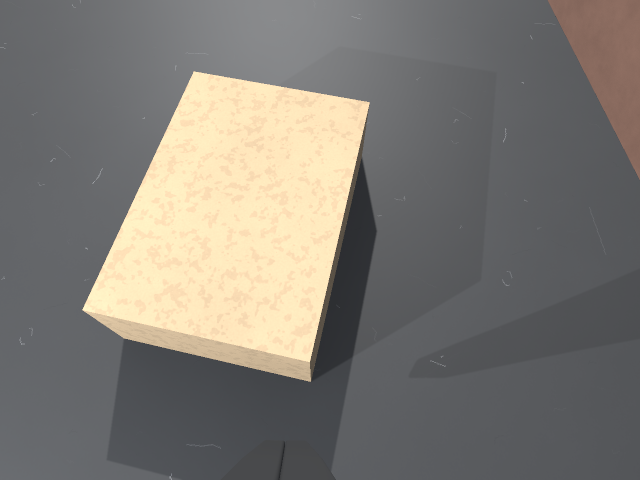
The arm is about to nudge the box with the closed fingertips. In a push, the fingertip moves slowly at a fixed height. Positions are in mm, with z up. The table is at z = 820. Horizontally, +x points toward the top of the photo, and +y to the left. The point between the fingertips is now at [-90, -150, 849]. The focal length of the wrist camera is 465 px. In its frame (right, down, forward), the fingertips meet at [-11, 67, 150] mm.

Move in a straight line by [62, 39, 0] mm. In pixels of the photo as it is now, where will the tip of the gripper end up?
[187, 269]

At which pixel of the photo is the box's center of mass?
[249, 218]

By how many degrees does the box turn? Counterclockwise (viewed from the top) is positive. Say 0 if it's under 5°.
-16

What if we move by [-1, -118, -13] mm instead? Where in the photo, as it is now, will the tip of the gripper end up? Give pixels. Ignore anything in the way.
[627, 452]

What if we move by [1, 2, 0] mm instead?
[279, 443]

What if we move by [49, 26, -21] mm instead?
[229, 318]

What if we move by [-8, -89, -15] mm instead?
[546, 472]
